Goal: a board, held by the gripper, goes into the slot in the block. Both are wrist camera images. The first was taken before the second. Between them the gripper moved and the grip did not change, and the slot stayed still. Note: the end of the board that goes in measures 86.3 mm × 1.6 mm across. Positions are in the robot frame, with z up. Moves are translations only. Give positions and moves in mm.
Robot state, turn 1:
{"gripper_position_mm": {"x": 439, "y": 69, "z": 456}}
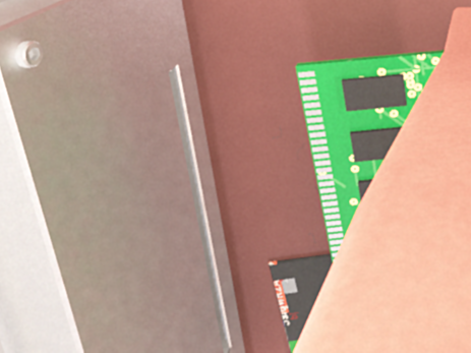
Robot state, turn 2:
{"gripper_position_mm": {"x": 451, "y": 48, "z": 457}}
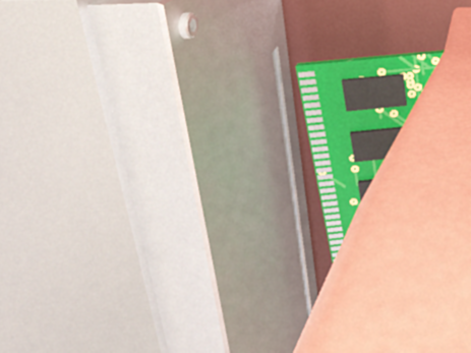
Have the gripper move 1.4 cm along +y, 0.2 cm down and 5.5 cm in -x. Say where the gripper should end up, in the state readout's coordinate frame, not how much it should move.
{"x": 396, "y": 62, "z": 455}
